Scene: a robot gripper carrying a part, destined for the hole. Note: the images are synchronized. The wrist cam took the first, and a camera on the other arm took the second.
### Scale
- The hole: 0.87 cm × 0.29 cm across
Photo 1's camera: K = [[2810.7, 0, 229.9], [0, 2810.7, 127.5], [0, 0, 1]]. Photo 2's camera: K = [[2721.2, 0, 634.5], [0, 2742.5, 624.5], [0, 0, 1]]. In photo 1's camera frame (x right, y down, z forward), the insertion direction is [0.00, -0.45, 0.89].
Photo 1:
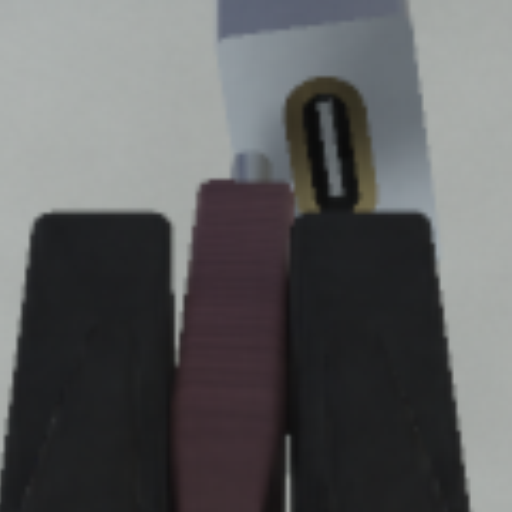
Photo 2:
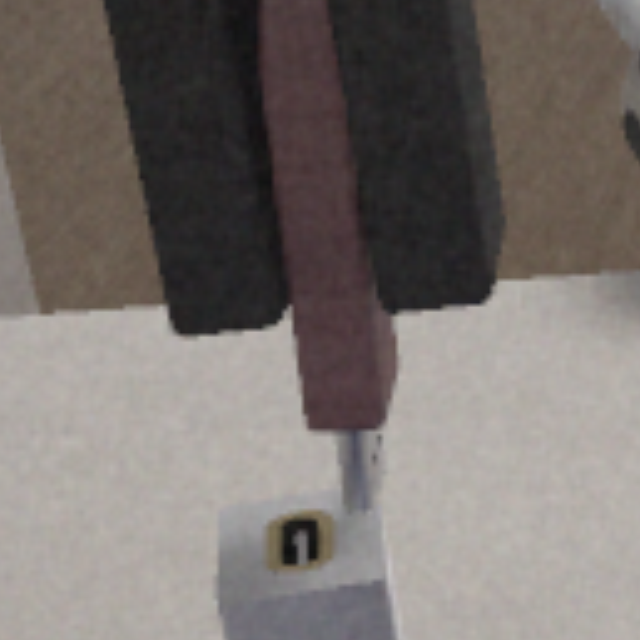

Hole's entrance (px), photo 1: [330, 155]
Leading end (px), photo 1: [251, 207]
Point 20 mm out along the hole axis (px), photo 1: [343, 320]
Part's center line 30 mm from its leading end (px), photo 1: [227, 483]
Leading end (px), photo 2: [365, 492]
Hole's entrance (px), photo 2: [299, 541]
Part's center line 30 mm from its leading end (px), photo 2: [315, 86]
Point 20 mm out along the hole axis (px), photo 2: [249, 279]
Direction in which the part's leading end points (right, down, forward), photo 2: [0.07, 0.90, 0.44]
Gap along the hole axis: 2.2 mm
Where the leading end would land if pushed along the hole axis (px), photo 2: [370, 520]
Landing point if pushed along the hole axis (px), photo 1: [251, 190]
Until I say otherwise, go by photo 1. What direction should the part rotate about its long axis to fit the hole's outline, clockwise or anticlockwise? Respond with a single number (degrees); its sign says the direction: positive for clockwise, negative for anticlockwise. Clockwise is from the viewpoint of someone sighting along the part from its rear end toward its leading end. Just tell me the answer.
-8
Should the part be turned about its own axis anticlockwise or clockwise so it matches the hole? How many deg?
Anticlockwise, 8°
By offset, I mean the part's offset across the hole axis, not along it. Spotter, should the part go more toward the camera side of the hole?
Yes
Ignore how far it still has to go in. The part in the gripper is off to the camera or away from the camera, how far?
Away from the camera, 2.3 mm.
